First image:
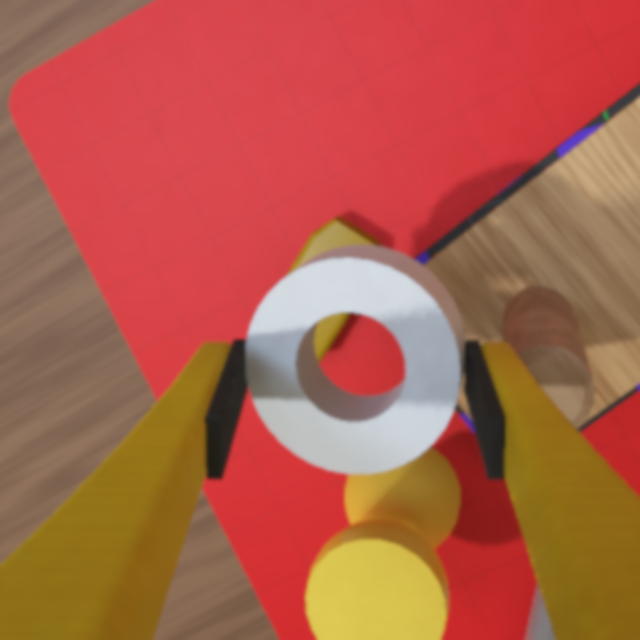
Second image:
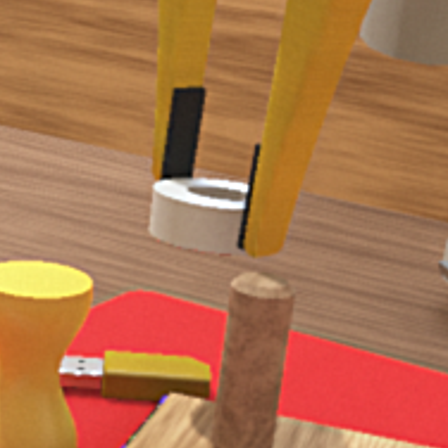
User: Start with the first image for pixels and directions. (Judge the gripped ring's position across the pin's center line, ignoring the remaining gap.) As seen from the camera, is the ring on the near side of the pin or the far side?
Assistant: near
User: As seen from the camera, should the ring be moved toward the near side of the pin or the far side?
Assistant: far
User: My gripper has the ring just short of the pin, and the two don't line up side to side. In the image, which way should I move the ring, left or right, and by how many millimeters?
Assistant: Right, 32.4 mm
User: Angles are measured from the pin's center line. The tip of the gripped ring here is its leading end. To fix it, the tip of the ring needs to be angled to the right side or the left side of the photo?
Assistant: It needs to be angled to the left side.
